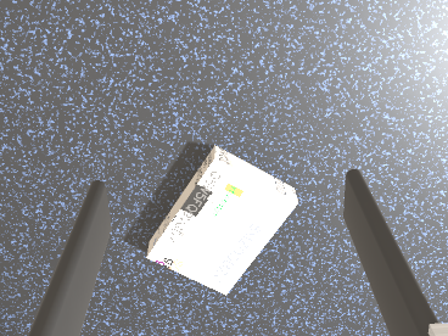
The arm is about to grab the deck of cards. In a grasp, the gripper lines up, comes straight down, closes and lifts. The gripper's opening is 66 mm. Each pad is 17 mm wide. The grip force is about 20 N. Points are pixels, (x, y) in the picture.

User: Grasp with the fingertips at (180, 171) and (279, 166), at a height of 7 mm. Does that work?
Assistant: No
